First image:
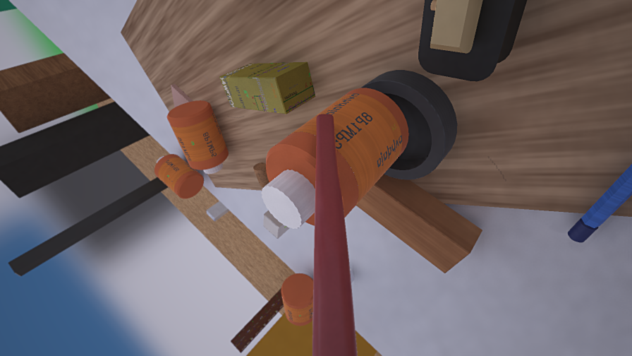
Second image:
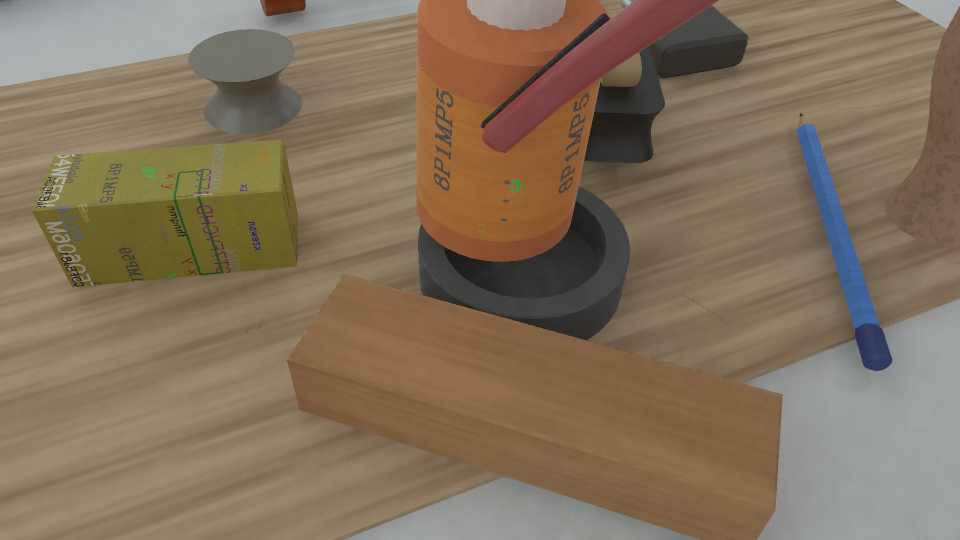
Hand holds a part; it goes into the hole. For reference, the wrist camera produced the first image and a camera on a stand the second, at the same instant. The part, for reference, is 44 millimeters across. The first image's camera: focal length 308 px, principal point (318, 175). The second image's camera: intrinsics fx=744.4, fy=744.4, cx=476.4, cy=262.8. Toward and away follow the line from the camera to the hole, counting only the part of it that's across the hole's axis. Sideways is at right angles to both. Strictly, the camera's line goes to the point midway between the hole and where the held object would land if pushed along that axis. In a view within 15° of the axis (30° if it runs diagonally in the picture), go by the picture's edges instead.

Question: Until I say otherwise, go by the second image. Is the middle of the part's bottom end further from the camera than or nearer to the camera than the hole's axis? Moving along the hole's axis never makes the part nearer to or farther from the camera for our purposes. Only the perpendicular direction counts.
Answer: Further
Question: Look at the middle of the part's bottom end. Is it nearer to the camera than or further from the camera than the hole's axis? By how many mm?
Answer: Further, 5 mm
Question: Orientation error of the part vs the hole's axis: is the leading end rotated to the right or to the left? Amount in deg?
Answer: Left, 2°
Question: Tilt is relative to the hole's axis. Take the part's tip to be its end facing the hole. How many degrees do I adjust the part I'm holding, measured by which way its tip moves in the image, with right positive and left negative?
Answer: 2°
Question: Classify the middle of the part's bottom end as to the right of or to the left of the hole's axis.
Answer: Left
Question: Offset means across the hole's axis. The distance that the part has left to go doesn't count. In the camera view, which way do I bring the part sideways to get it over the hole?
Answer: To the right
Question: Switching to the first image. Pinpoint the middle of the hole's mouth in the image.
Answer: (390, 134)
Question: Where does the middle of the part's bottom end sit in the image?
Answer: (372, 125)
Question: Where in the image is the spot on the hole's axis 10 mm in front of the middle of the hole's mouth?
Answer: (381, 142)
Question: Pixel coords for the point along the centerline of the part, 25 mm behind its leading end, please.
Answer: (346, 148)
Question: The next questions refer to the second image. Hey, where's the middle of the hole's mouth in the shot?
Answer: (524, 237)
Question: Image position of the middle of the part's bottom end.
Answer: (493, 211)
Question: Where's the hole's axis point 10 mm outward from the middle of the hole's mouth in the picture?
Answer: (526, 211)
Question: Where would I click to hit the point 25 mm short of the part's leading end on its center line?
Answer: (501, 139)
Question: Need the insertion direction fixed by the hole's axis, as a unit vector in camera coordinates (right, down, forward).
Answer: [-0.02, 0.71, 0.71]
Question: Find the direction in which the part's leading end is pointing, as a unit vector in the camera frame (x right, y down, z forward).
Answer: [-0.06, 0.70, 0.71]
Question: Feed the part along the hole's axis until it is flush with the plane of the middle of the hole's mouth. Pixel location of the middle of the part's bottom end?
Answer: (493, 224)
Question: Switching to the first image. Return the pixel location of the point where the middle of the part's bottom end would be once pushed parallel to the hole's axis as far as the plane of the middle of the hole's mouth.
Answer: (377, 121)
